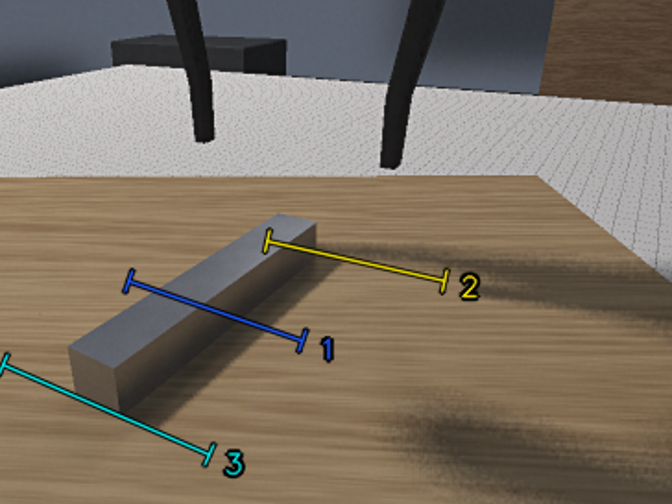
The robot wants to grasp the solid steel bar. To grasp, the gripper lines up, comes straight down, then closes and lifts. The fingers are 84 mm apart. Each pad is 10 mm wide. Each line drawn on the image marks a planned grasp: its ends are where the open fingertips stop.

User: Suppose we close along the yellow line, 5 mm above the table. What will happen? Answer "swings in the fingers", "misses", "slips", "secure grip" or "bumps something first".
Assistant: slips
